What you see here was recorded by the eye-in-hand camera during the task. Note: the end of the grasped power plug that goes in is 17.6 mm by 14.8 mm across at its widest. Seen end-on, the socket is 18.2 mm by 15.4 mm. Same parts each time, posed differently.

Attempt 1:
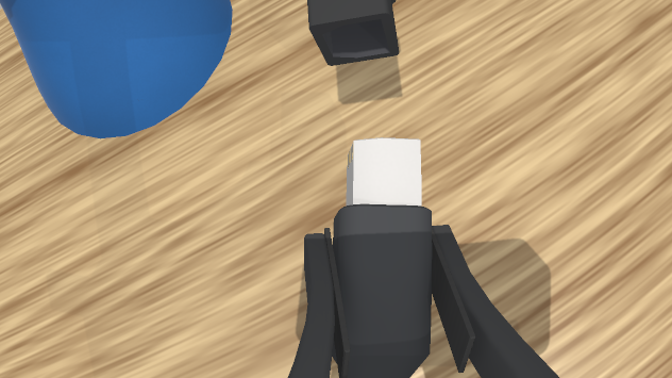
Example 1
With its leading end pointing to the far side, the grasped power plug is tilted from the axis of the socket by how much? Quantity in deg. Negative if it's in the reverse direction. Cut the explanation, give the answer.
-0.4
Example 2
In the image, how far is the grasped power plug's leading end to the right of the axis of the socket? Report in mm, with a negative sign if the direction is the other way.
+3
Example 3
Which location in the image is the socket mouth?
x=356, y=41
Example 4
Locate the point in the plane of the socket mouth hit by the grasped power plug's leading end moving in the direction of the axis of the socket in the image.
x=369, y=39
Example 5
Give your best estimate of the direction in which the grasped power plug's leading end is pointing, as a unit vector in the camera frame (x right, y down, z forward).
[0.07, -0.92, 0.39]

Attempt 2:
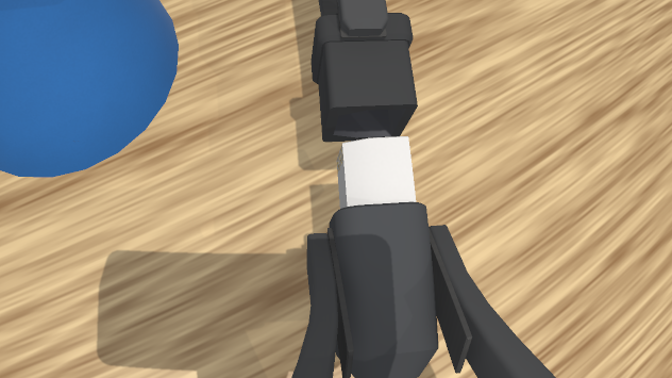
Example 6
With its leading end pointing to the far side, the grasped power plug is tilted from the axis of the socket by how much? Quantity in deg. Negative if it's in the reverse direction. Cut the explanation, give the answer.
0.0
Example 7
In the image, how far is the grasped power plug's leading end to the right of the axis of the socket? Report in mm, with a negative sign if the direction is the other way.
0
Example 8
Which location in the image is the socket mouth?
x=367, y=124
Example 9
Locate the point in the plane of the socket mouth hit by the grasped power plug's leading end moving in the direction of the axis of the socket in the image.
x=367, y=124
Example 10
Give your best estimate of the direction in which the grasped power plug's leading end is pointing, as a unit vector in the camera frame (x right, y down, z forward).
[-0.03, -0.91, 0.42]

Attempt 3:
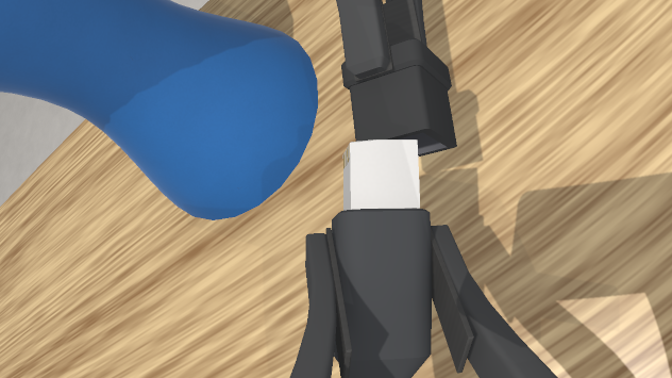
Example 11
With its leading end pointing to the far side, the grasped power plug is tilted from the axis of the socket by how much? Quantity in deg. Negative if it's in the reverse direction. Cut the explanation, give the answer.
-2.5
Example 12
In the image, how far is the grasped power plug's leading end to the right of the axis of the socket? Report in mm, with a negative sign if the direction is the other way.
-8
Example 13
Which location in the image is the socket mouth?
x=408, y=147
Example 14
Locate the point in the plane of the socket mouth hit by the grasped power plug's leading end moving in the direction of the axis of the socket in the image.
x=375, y=134
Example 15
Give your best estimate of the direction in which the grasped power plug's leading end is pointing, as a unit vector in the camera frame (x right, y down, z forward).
[0.02, -0.94, 0.33]

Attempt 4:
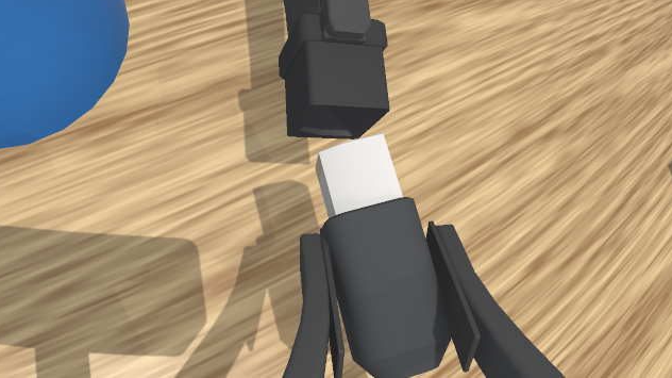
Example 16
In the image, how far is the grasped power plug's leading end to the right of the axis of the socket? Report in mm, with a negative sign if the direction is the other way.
+2
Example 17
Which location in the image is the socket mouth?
x=336, y=123
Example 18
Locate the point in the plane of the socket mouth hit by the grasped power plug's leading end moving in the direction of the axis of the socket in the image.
x=343, y=115
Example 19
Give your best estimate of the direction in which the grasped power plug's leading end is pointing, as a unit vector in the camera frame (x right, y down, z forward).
[-0.22, -0.88, 0.41]

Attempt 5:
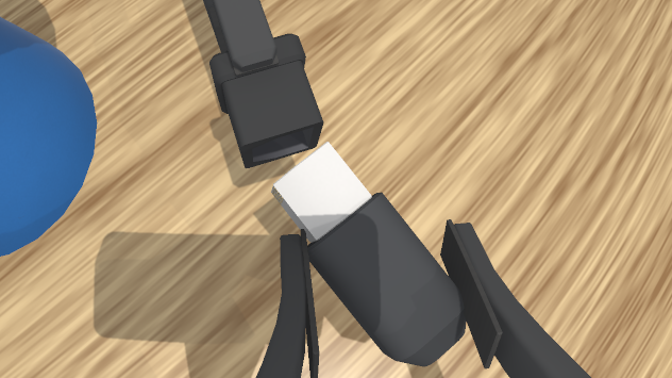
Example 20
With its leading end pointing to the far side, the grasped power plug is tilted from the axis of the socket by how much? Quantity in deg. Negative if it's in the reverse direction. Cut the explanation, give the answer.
-6.7
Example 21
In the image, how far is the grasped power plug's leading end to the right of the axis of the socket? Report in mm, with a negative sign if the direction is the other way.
+2
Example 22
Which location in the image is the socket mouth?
x=282, y=146
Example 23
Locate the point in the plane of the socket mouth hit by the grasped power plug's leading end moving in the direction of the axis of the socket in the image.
x=285, y=133
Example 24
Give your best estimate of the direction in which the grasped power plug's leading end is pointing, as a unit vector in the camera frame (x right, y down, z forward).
[-0.61, -0.76, 0.23]

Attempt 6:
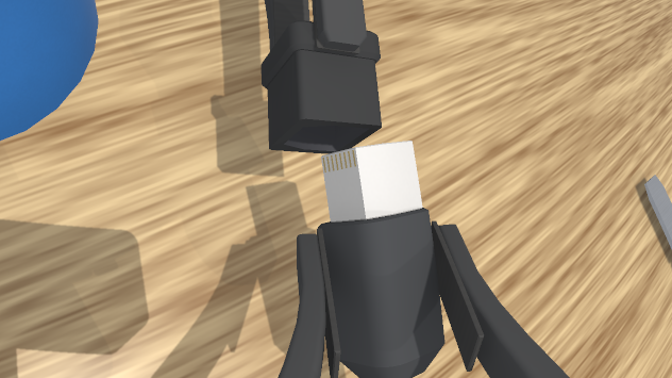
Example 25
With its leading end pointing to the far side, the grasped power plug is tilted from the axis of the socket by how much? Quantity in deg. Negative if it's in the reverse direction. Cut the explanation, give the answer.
-12.5
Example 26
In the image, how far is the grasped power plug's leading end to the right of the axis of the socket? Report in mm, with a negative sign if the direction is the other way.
+9
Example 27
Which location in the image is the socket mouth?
x=323, y=138
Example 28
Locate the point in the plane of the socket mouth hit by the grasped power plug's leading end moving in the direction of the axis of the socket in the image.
x=361, y=131
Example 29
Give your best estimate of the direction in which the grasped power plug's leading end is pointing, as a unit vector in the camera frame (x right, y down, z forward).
[-0.13, -0.97, 0.20]

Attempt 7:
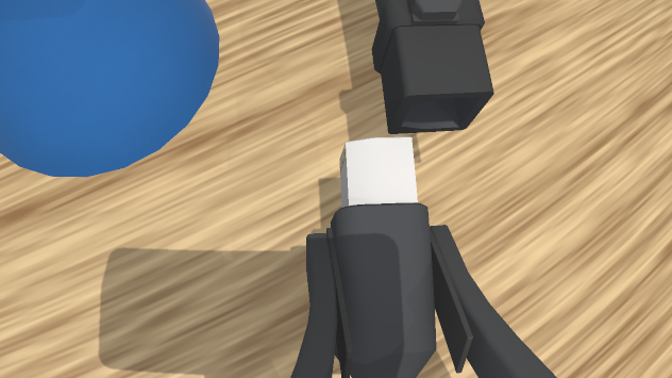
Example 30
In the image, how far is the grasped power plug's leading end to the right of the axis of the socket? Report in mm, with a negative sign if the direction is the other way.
-16
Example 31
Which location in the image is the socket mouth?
x=438, y=114
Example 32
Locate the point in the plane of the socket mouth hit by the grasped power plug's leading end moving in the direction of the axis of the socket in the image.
x=371, y=132
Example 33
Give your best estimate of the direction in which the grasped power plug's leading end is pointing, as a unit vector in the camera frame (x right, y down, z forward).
[0.00, -0.91, 0.42]

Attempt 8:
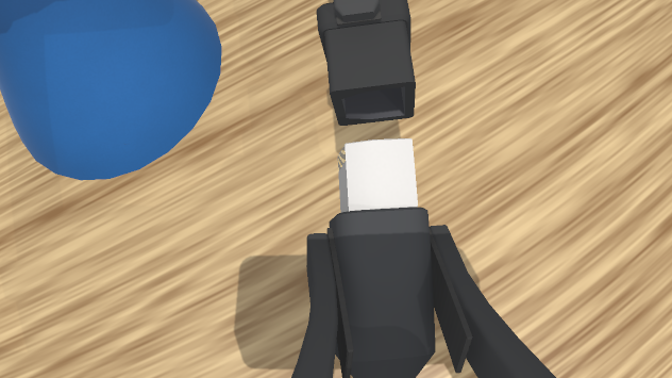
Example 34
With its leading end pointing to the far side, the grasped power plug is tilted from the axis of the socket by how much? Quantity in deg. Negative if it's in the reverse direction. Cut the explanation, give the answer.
-5.4
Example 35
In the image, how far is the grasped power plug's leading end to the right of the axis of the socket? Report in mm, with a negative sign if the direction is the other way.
-2
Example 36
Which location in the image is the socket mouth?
x=374, y=105
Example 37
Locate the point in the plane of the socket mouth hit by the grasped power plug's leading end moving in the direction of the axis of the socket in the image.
x=366, y=99
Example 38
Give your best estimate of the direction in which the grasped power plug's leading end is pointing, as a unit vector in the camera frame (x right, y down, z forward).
[-0.02, -0.94, 0.33]
